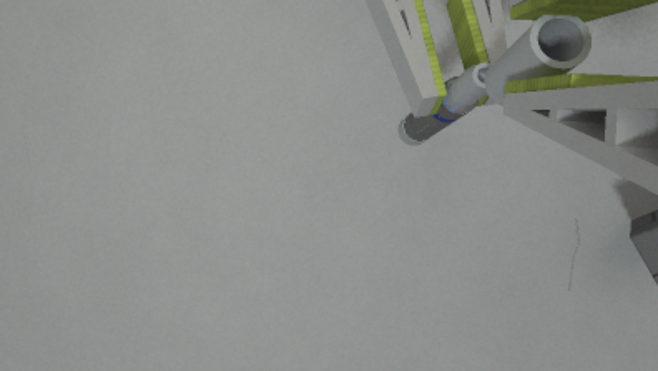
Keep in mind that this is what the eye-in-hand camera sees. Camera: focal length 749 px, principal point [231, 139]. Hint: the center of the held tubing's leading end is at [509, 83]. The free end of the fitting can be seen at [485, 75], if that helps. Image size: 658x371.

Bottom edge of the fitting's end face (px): [486, 87]
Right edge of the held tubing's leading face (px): [534, 83]
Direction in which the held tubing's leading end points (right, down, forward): [0.03, 0.21, 0.98]
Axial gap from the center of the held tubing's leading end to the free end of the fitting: 13.6 mm
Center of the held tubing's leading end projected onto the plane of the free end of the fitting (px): [490, 96]
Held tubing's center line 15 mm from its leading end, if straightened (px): [534, 66]
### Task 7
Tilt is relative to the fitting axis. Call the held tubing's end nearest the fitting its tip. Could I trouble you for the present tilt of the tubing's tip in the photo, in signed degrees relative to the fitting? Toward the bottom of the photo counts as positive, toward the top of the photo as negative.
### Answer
+4°
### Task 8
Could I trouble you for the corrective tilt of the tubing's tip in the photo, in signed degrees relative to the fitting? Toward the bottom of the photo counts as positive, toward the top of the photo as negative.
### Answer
-4°
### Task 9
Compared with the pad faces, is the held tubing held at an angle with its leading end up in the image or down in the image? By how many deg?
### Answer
14° down
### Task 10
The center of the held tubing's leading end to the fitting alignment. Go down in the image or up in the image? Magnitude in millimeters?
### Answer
5.0 mm up
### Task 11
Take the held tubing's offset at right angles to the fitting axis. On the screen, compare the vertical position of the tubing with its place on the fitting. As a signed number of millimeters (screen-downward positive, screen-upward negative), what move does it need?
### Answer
-5.0 mm
